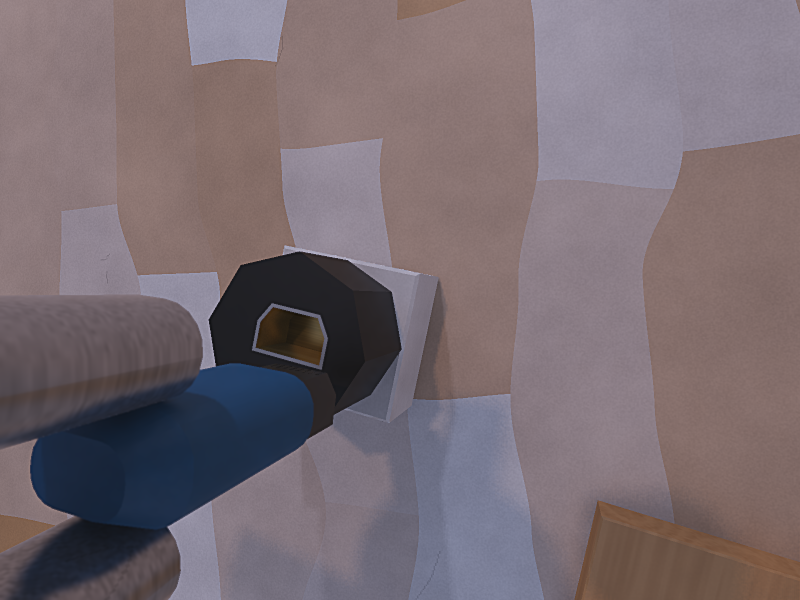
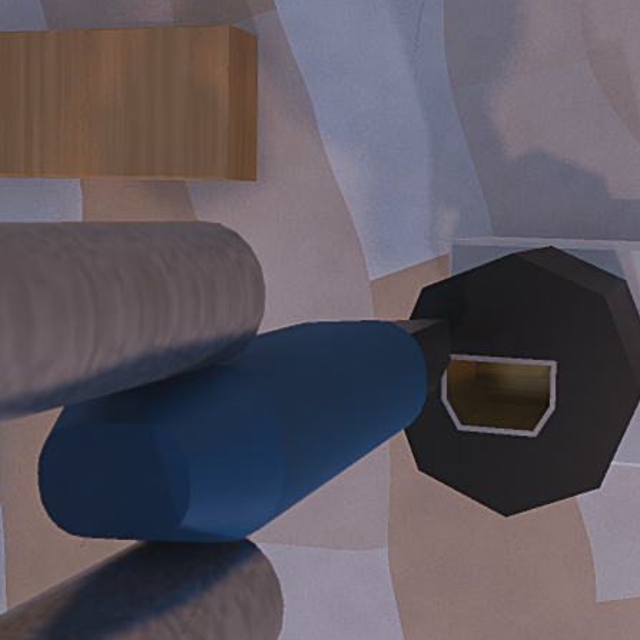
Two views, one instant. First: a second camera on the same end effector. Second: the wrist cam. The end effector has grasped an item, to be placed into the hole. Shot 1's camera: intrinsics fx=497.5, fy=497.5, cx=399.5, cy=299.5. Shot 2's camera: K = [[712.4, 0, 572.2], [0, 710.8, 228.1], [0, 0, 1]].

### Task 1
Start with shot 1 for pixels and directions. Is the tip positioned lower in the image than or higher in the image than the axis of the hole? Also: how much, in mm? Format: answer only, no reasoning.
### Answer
Lower, 13.9 mm
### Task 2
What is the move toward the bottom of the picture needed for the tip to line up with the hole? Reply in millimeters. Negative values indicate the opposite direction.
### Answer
-13.9
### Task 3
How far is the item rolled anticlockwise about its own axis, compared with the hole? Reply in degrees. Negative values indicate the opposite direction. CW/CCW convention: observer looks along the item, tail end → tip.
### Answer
5
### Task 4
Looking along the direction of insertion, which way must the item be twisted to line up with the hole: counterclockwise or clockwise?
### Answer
clockwise
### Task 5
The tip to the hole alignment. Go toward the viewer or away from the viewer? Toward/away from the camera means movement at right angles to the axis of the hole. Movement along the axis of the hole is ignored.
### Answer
Away
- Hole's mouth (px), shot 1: (290, 334)
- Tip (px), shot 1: (298, 392)
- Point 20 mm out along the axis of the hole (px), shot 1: (245, 340)
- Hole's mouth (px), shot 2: (497, 395)
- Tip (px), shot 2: (396, 354)
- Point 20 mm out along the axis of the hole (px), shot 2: (458, 428)
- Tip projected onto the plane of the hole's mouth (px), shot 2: (431, 338)
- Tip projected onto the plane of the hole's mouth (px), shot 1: (327, 381)
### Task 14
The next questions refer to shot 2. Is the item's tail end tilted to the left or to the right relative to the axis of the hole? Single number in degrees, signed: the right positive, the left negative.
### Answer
0
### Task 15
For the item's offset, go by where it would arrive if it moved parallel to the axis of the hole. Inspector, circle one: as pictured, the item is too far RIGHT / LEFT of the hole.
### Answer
Left
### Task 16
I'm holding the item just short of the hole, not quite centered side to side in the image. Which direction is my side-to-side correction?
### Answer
Rightward.
